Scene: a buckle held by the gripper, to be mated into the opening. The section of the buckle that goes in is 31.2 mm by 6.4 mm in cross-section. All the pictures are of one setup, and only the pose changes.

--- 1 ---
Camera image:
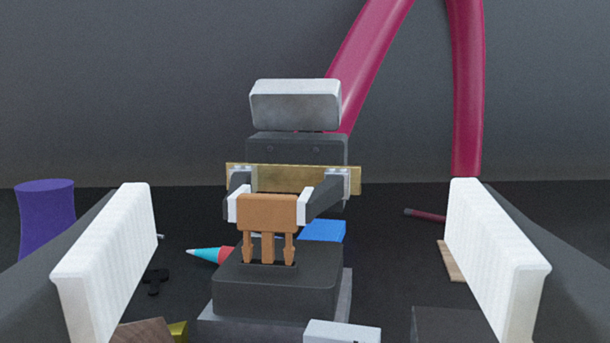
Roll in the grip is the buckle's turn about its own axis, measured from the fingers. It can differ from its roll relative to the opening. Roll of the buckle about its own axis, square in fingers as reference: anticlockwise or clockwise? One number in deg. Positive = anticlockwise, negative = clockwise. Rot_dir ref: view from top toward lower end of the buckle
0

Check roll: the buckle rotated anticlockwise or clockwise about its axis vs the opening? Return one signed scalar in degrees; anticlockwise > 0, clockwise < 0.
0

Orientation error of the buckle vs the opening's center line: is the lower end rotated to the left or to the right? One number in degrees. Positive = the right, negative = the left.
0

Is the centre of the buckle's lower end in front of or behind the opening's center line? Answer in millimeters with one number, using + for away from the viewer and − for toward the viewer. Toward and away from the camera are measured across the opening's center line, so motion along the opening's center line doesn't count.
0.0

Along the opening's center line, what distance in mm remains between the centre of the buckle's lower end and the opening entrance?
0.1 mm

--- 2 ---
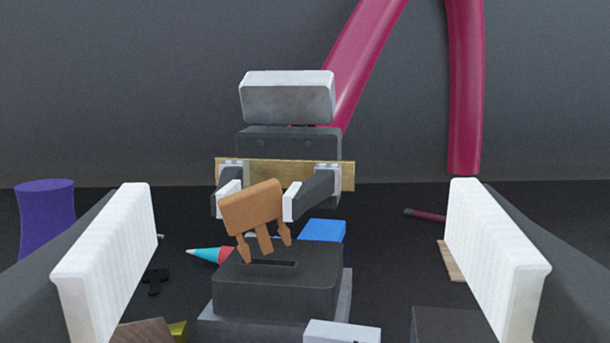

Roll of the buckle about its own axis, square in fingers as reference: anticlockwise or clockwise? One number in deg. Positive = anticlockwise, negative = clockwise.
+30

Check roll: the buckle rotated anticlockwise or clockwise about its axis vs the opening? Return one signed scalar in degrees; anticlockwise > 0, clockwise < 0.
+29

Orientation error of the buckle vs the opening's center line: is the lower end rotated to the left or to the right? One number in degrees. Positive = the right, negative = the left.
+14

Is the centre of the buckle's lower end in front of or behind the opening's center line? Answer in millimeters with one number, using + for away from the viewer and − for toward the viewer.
-5.2

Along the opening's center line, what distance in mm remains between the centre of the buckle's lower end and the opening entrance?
8.8 mm

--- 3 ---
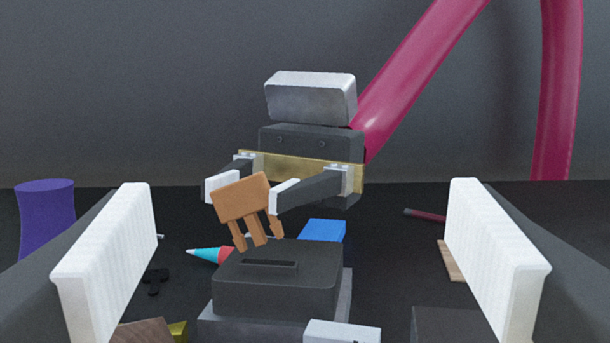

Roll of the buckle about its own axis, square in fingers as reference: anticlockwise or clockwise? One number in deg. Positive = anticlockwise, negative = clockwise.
+14

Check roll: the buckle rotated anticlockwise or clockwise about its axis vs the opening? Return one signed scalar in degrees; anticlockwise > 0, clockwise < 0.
-1

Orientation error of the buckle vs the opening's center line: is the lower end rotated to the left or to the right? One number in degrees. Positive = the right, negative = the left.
+21

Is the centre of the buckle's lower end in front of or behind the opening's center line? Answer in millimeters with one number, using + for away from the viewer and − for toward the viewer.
+6.2

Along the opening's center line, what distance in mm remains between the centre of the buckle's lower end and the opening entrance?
9.1 mm

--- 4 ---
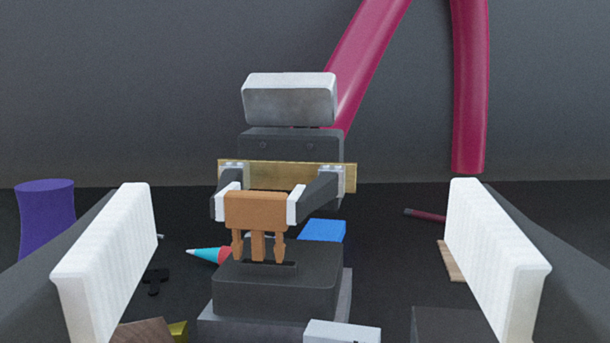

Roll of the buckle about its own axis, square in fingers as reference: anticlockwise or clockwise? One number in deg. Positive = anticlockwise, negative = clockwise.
0

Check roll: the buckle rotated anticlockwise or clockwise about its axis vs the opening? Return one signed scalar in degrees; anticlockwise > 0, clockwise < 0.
-1

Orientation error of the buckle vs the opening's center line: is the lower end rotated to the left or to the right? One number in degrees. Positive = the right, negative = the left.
+1

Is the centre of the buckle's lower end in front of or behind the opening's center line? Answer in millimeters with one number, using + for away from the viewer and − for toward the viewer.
-5.7

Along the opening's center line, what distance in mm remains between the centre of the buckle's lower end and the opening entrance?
4.8 mm

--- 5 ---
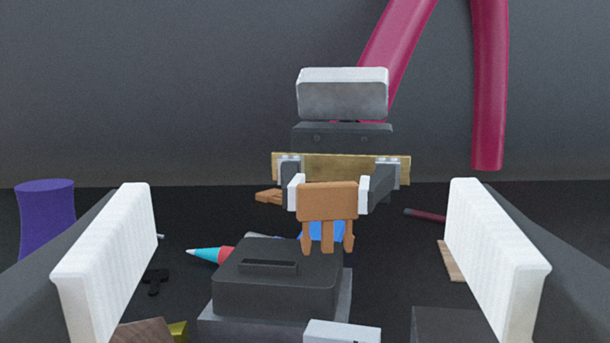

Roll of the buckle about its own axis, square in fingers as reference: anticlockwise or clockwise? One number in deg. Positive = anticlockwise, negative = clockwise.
+19

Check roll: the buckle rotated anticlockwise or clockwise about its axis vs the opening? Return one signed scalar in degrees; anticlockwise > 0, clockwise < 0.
+19

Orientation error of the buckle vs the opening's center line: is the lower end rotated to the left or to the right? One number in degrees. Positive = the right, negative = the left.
0

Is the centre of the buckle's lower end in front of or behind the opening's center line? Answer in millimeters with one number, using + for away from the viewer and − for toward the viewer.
-4.3

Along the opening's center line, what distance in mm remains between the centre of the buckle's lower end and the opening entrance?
8.0 mm
